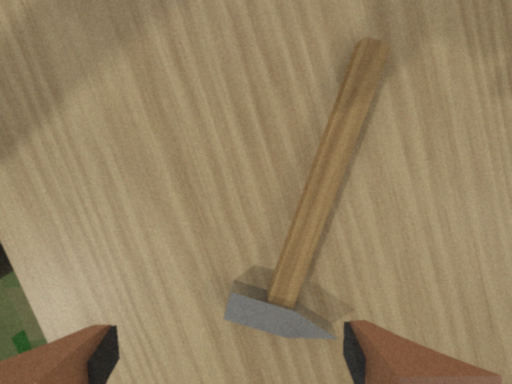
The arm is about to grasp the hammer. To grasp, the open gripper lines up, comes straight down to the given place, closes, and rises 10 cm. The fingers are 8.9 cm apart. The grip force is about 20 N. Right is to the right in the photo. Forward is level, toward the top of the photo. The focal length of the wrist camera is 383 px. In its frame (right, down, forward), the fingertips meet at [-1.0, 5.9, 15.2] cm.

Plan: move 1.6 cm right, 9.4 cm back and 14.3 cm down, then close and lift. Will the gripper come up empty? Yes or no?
Yes

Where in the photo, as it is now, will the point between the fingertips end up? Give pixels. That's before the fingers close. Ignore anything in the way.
[262, 344]

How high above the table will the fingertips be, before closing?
0.7 cm

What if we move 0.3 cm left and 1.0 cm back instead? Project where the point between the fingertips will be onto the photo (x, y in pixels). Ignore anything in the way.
[223, 361]

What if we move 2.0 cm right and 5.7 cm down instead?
[274, 279]

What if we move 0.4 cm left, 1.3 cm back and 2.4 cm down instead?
[225, 335]

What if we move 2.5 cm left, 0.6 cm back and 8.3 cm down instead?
[197, 271]

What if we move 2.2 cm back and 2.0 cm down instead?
[234, 358]

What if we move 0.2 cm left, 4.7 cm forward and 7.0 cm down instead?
[234, 190]

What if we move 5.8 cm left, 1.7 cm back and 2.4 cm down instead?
[110, 343]
